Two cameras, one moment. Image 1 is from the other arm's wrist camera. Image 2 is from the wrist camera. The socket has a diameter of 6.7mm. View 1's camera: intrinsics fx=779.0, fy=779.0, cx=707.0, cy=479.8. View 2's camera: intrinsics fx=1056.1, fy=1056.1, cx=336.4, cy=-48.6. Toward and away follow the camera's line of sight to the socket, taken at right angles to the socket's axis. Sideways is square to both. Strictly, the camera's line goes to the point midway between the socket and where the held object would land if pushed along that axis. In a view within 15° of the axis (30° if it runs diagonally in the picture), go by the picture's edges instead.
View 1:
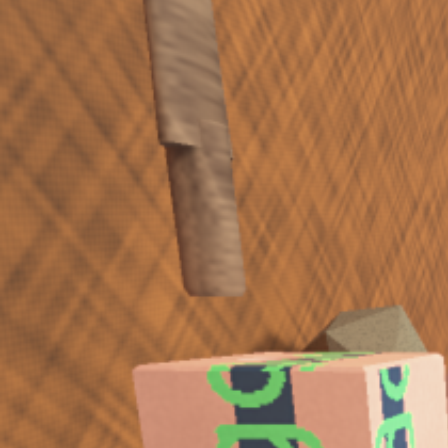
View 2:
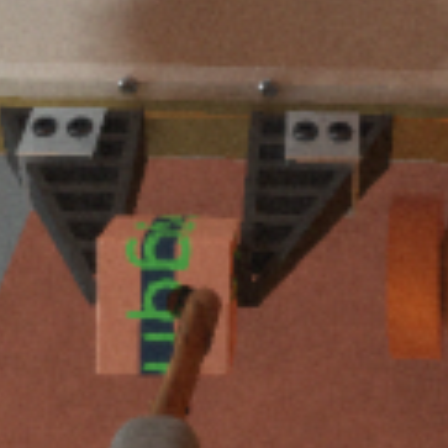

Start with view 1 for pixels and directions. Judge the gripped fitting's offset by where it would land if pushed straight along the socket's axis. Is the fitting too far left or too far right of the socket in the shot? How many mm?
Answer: Left, 5 mm

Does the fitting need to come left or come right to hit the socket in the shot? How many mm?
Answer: Right, 5 mm

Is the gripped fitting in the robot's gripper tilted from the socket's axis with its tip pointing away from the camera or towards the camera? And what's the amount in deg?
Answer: 0°

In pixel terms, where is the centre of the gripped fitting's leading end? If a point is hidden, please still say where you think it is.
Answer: x=216, y=296

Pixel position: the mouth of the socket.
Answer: x=271, y=358

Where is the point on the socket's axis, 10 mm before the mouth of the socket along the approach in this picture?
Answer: x=262, y=275

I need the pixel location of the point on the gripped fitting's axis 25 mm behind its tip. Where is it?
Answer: x=187, y=67

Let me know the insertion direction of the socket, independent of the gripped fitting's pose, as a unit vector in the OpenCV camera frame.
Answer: [-0.01, 0.98, 0.22]

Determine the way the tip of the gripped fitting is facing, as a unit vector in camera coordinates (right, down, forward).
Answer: [-0.01, 0.98, 0.22]

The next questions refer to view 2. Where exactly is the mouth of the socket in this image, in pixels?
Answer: x=185, y=303

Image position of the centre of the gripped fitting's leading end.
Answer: x=204, y=303

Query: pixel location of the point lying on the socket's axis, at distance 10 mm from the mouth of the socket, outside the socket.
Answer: x=178, y=321

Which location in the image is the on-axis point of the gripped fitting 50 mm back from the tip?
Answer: x=167, y=423

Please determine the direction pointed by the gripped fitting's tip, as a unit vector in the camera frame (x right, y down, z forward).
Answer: [-0.02, 0.01, 1.00]

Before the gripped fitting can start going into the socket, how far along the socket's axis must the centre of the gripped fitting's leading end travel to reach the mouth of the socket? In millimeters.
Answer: 8 mm

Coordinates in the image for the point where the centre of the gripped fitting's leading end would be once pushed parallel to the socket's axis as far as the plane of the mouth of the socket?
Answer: x=208, y=290

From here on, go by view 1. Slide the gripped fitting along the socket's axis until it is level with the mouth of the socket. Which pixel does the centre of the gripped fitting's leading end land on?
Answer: x=224, y=359

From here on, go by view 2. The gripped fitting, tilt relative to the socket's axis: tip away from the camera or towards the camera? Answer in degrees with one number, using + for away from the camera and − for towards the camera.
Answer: 0

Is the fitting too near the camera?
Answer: Yes

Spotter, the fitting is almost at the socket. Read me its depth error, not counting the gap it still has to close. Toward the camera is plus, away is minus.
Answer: +4 mm
